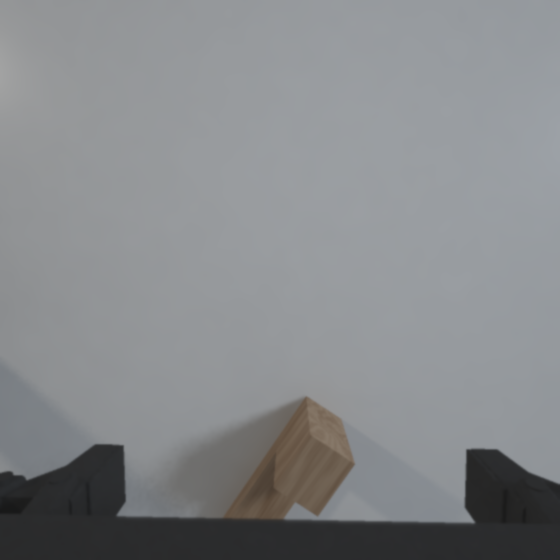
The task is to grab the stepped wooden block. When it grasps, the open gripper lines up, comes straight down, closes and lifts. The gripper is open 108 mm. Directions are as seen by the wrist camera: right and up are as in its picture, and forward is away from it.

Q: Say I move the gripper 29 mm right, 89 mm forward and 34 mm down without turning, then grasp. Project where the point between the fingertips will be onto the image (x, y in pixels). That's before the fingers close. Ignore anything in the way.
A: (338, 450)

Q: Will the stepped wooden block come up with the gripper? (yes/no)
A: yes
